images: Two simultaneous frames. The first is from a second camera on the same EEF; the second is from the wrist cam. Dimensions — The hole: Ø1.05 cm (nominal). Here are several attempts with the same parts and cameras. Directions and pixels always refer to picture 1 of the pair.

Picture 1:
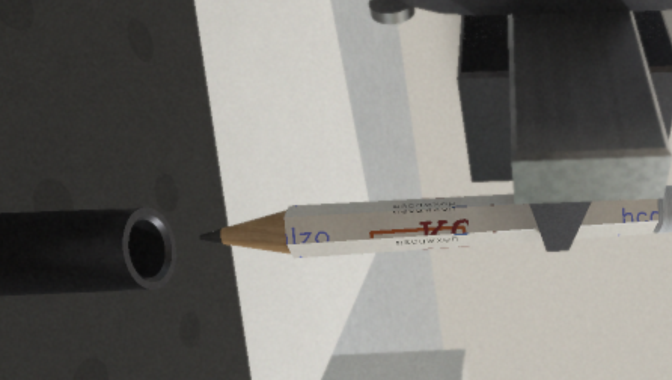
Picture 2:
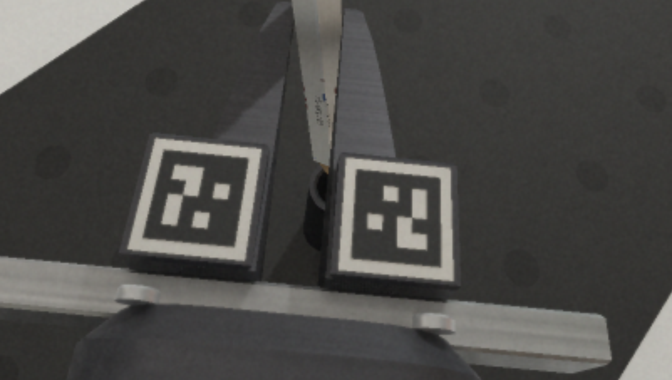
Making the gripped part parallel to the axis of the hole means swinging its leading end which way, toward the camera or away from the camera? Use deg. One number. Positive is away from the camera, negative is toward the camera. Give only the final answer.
9
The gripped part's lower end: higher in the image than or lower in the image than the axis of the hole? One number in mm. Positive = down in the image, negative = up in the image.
-2
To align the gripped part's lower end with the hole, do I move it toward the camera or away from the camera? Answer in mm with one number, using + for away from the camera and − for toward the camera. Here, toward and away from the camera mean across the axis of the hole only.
-1

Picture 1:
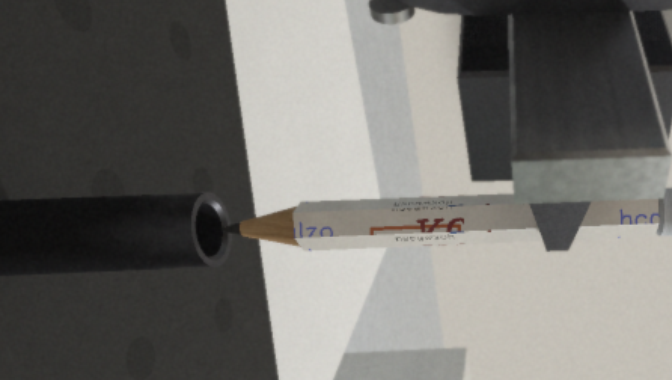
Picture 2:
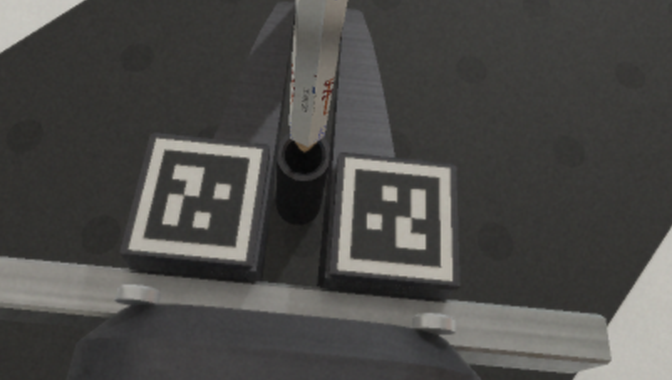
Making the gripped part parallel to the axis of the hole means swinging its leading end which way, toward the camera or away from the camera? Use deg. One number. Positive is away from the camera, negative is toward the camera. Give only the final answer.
0
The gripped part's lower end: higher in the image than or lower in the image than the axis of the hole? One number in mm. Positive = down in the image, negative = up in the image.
0
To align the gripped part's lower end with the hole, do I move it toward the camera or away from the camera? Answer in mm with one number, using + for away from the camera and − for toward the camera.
0

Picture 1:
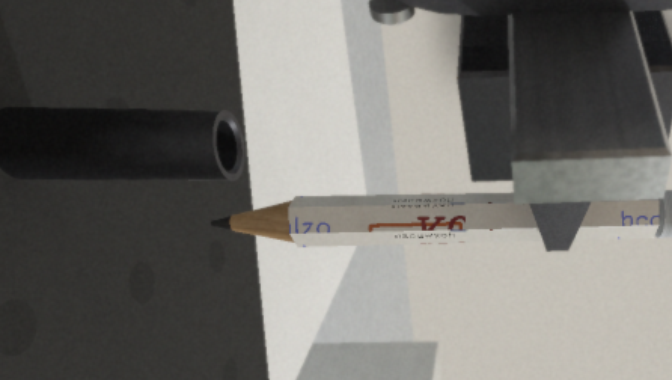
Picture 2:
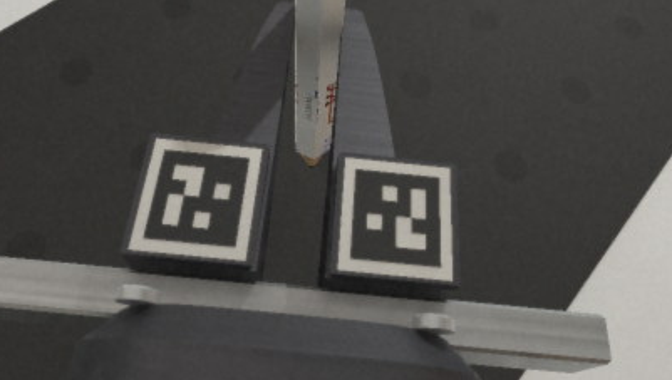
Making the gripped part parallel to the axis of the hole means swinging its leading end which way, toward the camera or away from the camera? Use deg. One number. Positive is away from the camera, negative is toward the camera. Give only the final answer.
2
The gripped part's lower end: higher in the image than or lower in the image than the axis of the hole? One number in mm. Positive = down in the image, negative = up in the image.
15
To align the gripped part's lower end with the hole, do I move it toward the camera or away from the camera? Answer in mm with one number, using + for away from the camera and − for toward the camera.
17
